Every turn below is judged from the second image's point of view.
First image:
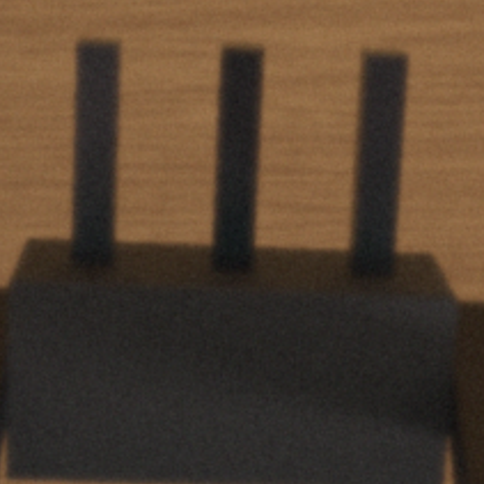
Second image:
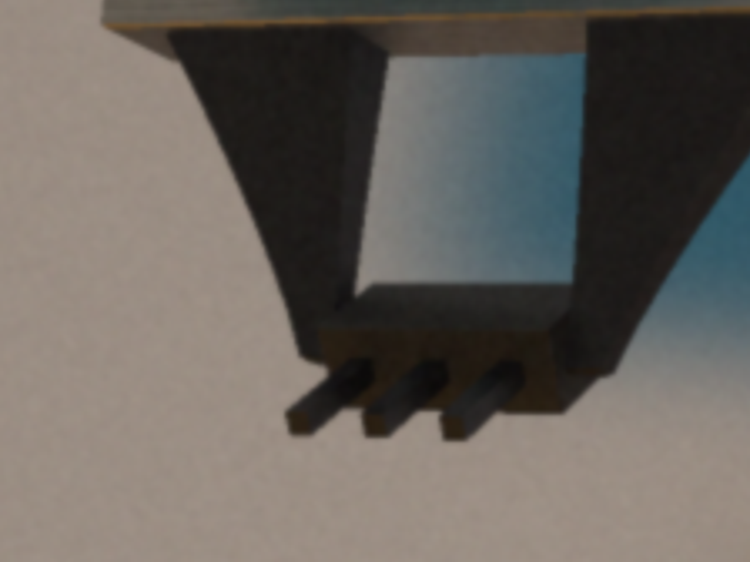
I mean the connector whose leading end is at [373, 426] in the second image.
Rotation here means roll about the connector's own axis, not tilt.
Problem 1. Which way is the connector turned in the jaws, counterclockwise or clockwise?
counterclockwise
